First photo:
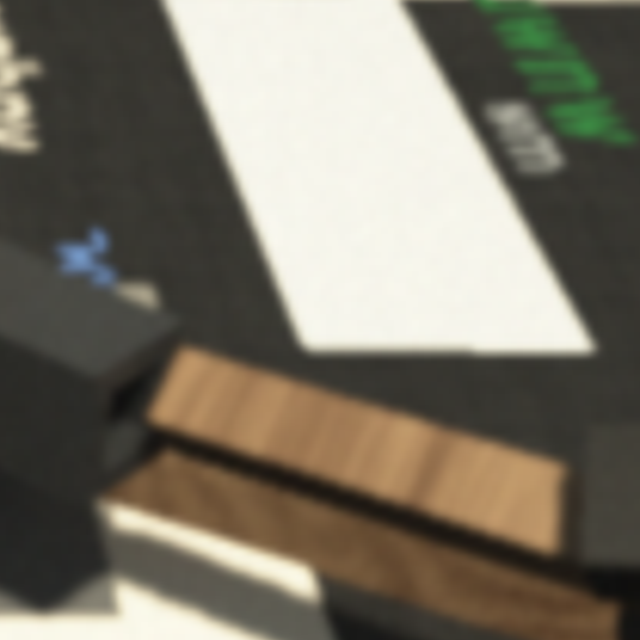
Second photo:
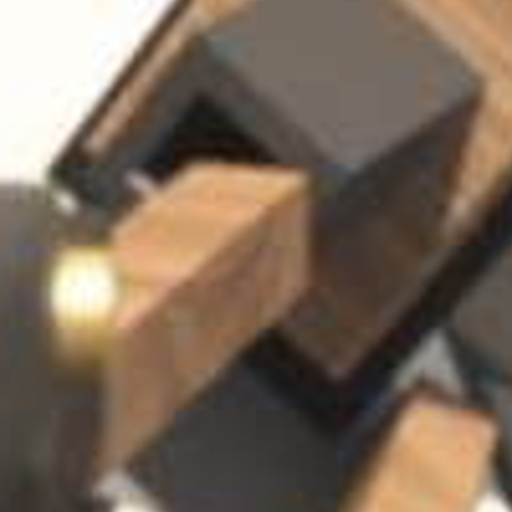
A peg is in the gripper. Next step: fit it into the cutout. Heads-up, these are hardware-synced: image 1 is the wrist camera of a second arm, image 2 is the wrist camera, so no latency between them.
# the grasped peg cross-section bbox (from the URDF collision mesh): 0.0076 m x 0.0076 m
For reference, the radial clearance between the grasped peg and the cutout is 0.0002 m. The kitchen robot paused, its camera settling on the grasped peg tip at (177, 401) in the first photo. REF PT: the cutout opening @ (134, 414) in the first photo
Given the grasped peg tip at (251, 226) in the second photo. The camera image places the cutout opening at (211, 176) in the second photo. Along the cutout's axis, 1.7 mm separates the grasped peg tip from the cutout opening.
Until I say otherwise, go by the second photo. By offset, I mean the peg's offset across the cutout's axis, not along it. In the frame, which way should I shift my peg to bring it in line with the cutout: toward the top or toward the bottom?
top

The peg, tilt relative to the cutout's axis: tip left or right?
left

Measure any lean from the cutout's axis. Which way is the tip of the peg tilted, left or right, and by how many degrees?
Left, 5.9 degrees

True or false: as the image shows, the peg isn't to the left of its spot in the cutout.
True

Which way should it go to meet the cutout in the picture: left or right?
Left

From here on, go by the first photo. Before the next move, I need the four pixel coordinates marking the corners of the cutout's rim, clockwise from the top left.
(112, 394), (162, 361), (155, 434), (105, 468)

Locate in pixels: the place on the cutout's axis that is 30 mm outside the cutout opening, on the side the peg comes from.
(430, 551)

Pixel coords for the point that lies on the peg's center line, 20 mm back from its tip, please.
(379, 467)

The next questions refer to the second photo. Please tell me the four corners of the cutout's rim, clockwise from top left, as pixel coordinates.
(200, 93), (289, 175), (222, 258), (135, 177)

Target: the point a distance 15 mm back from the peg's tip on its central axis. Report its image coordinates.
(175, 290)

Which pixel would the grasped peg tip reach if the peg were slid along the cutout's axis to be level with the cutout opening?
(261, 219)

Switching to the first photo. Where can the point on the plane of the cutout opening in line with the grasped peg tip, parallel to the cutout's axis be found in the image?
(161, 394)

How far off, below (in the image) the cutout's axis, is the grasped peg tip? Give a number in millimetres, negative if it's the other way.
-2.7

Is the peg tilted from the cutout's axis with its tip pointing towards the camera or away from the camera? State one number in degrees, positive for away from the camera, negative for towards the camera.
-0.5

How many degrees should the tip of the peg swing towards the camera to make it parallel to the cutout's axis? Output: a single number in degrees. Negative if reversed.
-0.5
